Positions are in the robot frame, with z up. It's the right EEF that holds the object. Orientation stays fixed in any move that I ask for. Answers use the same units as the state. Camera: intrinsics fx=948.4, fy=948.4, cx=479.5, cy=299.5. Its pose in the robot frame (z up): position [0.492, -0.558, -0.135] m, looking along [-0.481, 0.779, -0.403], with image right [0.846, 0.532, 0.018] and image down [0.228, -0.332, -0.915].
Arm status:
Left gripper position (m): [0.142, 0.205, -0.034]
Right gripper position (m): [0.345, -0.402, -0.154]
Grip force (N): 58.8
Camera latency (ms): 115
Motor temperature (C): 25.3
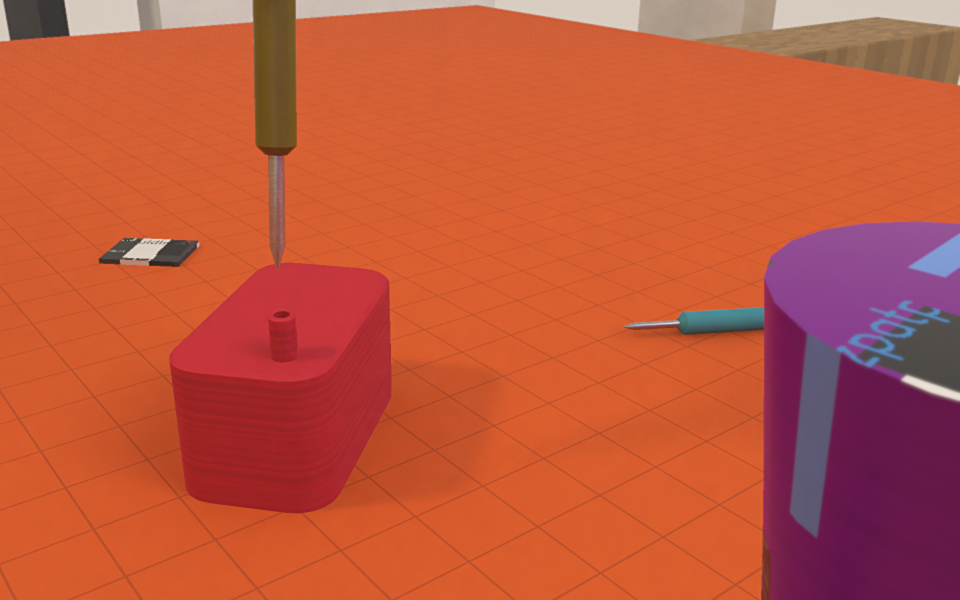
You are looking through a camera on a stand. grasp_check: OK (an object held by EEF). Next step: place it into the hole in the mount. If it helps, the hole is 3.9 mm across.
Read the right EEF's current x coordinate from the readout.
0.345
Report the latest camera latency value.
115 ms
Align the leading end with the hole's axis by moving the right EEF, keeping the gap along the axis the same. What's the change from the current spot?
[0.000, 0.000, 0.000]
